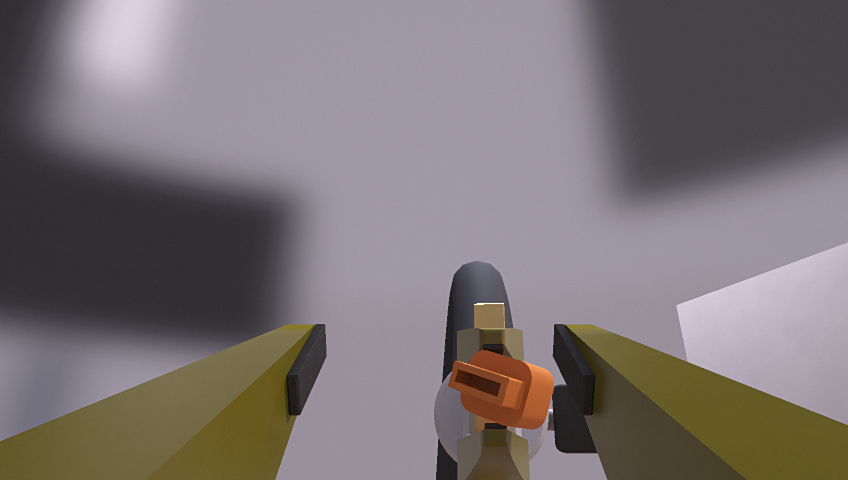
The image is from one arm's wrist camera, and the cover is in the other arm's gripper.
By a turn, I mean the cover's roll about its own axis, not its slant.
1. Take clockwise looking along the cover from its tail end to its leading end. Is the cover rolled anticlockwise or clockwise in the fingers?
anticlockwise
